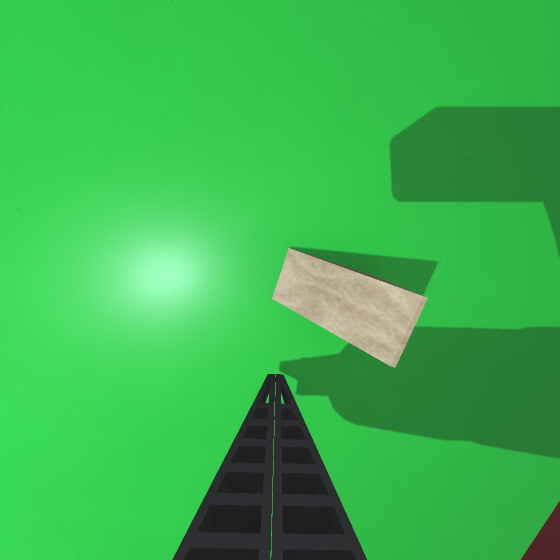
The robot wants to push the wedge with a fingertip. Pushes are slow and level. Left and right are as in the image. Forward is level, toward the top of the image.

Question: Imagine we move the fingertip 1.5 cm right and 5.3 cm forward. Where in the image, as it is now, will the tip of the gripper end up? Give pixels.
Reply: [305, 286]

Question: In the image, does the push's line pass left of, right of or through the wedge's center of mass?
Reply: Left of it

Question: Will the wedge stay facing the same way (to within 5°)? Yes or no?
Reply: No

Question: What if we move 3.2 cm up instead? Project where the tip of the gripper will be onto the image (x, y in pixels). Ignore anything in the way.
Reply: [274, 426]
